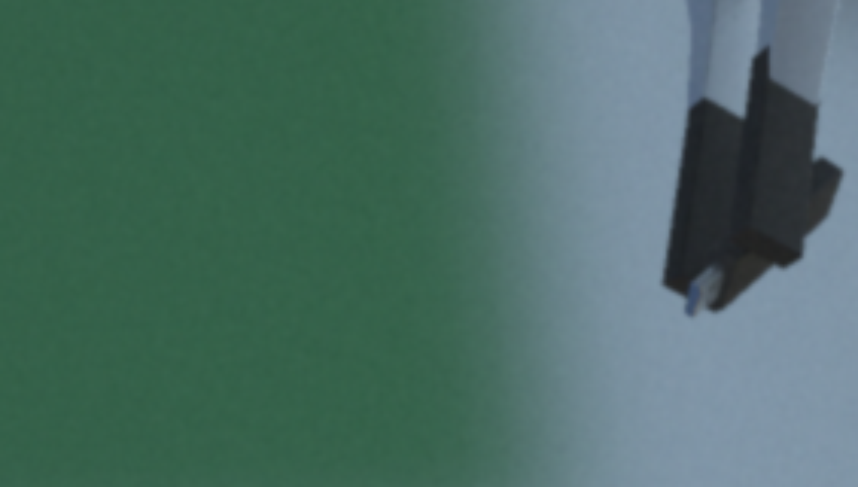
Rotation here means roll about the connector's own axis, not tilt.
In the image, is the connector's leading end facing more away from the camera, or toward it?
Toward
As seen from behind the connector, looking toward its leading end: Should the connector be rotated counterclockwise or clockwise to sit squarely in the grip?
Counterclockwise
